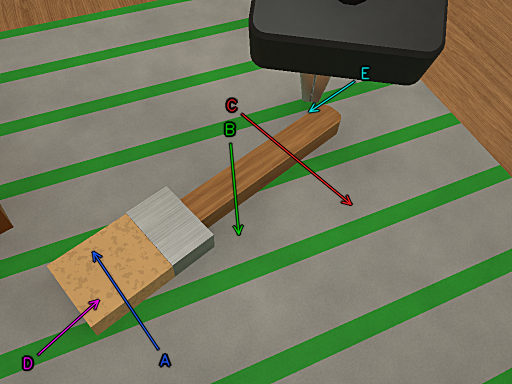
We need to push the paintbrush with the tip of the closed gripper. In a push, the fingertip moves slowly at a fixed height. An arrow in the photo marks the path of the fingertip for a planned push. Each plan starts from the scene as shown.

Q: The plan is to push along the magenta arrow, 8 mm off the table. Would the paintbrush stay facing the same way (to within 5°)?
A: Yes.

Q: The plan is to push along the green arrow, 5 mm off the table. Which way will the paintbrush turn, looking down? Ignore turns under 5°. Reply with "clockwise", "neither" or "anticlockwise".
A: clockwise

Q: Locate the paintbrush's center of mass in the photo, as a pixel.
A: (198, 210)

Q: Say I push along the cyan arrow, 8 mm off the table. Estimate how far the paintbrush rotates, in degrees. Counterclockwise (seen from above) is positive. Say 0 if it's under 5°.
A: 0
